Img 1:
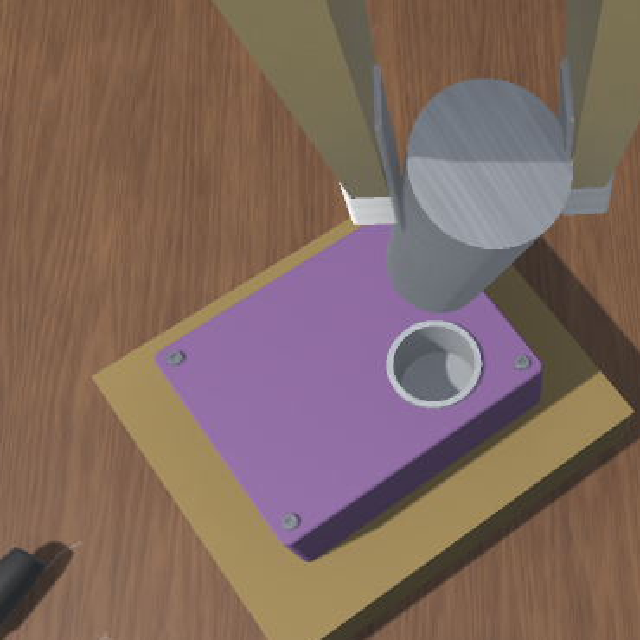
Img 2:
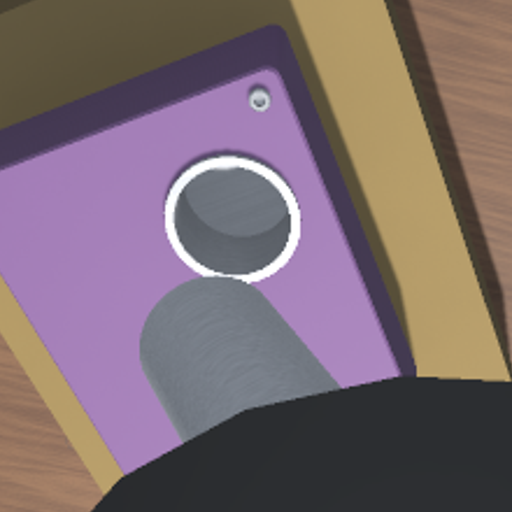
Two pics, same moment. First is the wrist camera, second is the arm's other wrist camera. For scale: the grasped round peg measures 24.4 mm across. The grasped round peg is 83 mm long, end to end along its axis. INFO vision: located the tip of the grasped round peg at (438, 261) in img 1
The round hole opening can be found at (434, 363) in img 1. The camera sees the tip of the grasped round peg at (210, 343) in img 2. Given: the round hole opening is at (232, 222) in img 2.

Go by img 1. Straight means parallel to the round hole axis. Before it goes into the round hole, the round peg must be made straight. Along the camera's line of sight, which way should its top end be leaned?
Away from the camera
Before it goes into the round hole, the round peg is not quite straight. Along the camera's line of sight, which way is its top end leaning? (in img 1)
Toward the camera
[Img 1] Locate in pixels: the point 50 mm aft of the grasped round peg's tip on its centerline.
(463, 215)
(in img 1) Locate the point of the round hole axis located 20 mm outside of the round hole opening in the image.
(427, 334)
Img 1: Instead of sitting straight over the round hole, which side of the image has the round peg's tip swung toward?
Left
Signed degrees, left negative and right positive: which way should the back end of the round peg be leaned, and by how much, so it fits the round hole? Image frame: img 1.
-6°
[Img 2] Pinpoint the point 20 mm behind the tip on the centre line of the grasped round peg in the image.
(247, 397)
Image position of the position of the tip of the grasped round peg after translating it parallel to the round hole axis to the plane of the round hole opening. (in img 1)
(454, 361)
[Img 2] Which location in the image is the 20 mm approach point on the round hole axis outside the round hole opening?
(224, 266)
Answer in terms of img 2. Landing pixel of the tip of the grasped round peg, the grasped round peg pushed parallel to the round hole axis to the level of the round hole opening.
(236, 195)
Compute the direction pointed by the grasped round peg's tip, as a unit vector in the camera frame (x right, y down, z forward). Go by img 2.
[-0.38, -0.52, 0.76]
